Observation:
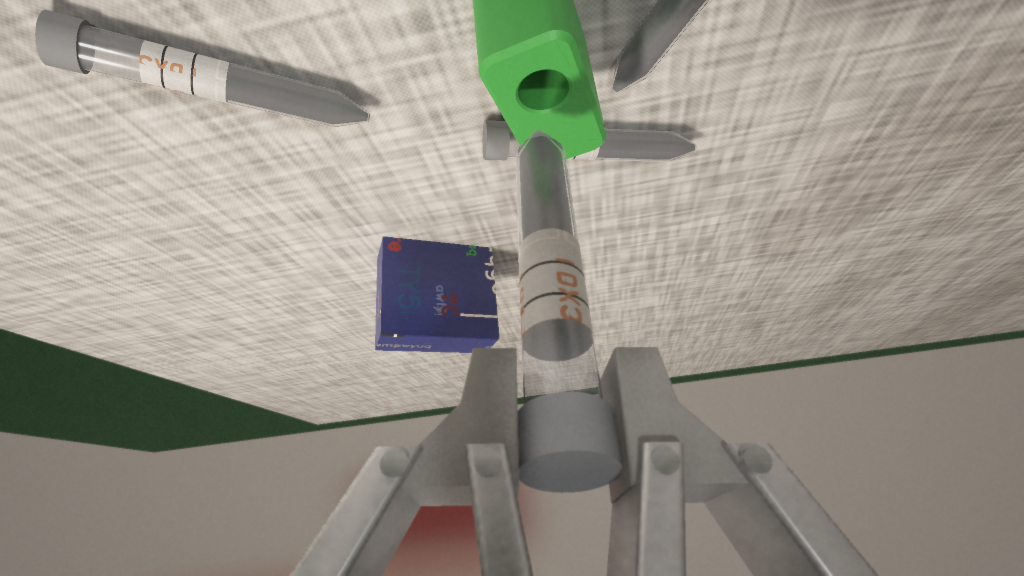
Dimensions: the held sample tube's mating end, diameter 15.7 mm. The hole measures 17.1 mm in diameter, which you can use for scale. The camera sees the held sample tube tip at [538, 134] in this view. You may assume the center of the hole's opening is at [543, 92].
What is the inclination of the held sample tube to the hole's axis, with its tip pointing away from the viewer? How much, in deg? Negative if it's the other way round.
+18
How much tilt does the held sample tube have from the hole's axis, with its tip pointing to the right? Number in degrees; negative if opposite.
+1
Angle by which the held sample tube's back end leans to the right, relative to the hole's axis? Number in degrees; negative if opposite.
-1
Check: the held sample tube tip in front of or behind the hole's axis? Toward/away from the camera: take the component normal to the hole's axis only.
Behind
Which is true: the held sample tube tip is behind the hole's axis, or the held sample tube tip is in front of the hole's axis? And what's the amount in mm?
6.1 mm behind
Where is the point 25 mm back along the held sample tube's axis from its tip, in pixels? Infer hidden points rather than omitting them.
[542, 179]
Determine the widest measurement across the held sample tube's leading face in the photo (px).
12
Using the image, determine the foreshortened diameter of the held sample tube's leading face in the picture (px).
10
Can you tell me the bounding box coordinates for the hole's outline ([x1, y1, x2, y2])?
[518, 71, 569, 111]
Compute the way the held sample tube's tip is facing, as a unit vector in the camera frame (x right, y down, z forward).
[-0.01, -0.74, 0.67]
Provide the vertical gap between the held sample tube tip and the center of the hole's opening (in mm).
11.6
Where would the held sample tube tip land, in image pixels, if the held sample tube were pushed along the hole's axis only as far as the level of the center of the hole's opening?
[534, 108]
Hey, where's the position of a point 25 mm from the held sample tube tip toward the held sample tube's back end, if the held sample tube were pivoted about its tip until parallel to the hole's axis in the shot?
[547, 196]
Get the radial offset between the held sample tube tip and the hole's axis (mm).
7.3
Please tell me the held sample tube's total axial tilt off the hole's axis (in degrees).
18
